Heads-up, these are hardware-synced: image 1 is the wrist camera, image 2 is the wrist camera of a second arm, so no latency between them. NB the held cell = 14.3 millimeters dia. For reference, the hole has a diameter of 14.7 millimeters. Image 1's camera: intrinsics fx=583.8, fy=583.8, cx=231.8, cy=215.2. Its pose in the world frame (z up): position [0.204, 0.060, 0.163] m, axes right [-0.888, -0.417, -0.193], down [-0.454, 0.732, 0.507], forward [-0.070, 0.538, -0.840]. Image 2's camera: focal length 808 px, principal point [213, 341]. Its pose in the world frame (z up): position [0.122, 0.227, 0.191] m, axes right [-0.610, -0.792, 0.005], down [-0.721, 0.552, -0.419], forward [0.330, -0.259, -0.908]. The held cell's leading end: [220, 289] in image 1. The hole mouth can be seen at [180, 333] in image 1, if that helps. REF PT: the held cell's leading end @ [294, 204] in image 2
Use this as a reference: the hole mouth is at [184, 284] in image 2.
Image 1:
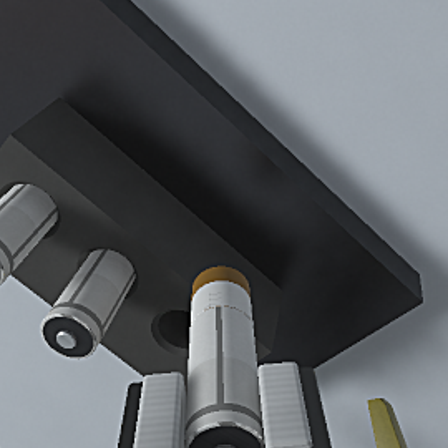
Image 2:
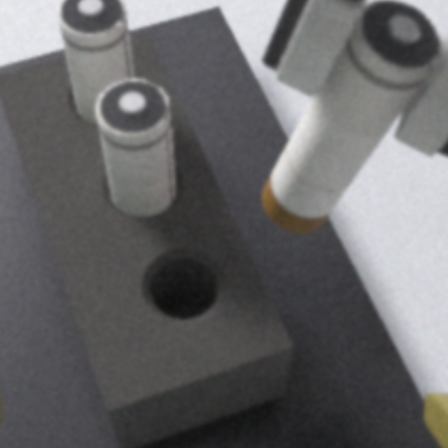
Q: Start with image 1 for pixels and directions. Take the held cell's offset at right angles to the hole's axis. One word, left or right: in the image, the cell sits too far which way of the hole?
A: right
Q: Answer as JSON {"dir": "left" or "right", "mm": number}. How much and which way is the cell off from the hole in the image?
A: {"dir": "right", "mm": 5.9}
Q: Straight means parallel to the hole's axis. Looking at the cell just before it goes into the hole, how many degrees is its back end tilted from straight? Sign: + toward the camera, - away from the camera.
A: +8°
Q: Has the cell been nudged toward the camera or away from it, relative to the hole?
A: Toward it
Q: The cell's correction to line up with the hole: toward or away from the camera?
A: Away
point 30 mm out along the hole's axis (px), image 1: [148, 417]
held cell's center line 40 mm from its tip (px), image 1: [223, 410]
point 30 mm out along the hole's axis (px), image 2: [179, 202]
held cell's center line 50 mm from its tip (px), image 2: [401, 33]
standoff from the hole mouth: 7.7 mm
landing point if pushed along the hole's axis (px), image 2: [291, 224]
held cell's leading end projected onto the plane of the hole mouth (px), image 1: [227, 271]
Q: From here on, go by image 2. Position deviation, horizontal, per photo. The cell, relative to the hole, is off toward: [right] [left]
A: Right
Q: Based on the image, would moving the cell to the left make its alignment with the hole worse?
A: No
